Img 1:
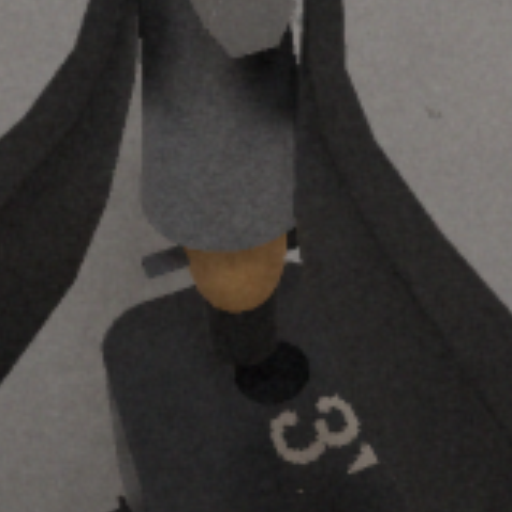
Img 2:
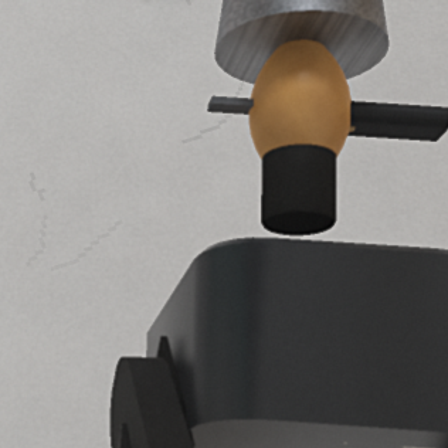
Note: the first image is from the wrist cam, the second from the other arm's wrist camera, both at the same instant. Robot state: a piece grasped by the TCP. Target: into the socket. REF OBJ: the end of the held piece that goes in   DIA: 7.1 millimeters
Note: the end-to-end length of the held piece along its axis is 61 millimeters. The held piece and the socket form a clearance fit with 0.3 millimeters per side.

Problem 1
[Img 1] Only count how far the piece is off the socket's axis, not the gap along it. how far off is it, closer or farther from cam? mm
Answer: closer, 3.0 mm

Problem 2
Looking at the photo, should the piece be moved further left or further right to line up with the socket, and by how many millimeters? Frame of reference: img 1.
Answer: Further right, 2.4 mm

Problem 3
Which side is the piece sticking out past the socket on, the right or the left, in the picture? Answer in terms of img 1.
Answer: left

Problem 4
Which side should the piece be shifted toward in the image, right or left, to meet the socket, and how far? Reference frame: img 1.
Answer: Right, 2.4 mm
